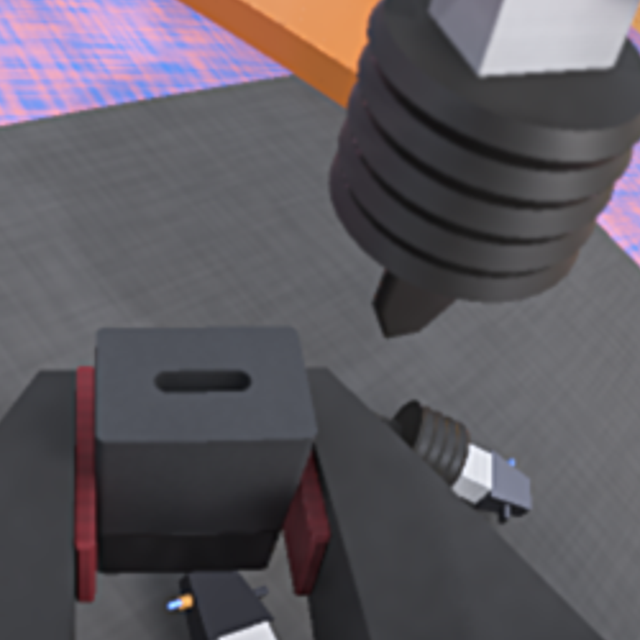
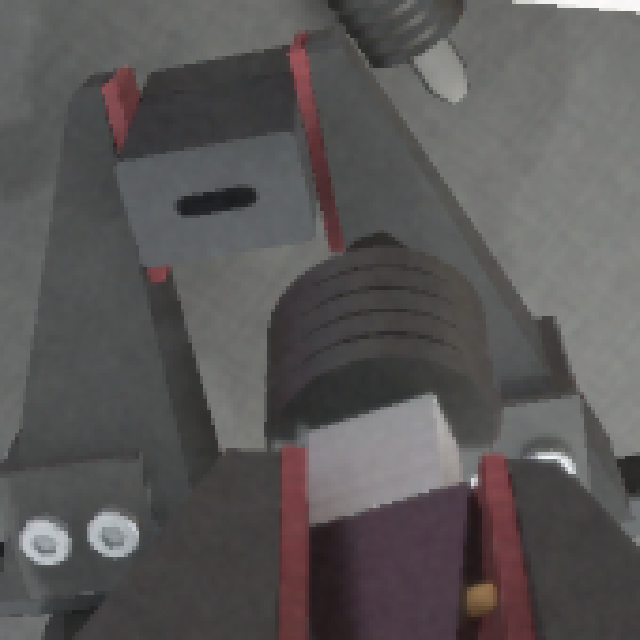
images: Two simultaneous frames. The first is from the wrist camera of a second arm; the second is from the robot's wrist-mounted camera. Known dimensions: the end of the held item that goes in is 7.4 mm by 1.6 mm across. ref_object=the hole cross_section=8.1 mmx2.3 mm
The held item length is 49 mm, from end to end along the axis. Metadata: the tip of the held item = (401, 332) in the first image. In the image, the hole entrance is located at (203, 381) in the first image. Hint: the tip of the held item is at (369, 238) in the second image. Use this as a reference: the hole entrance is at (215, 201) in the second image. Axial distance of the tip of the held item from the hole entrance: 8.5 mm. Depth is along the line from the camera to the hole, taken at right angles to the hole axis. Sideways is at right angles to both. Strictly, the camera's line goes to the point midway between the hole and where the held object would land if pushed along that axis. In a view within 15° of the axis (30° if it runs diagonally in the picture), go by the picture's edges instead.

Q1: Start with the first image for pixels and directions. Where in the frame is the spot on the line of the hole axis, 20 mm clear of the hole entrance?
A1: (230, 194)
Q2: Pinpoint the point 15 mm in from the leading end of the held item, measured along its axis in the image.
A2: (462, 192)
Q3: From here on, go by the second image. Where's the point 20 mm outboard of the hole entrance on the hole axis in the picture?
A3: (195, 310)
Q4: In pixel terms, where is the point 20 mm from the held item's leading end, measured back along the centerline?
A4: (380, 379)
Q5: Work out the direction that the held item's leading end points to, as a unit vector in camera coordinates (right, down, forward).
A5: [0.05, -0.55, 0.83]
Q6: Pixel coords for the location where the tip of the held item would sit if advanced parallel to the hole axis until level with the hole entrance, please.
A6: (367, 196)
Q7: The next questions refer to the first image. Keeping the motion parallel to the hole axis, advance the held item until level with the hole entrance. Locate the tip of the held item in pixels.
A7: (376, 398)
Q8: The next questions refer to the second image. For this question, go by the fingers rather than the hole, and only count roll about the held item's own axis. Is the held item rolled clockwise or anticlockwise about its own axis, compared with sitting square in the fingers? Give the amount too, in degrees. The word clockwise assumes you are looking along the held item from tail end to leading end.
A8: anticlockwise, 26°
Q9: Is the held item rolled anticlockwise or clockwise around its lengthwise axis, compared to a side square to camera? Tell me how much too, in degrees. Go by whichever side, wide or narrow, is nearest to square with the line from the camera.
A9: anticlockwise, 17°
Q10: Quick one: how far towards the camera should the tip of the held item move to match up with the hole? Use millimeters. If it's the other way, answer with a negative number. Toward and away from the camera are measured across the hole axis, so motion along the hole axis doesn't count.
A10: -2
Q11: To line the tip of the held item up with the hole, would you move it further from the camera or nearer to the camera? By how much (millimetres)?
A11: further, 2 mm
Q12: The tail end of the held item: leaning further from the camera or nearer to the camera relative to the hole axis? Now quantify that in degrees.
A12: further, 4°
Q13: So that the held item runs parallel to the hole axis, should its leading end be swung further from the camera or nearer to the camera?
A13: further
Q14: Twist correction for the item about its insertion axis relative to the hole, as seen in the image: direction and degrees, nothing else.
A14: clockwise 11°
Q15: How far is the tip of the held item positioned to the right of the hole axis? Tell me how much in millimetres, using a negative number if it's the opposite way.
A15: 14
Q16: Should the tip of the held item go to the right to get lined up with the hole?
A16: no
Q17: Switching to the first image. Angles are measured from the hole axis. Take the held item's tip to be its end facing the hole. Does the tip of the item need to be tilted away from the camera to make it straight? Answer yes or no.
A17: no
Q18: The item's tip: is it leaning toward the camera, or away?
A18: away
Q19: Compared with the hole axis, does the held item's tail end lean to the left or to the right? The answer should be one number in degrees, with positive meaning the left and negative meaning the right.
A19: -2
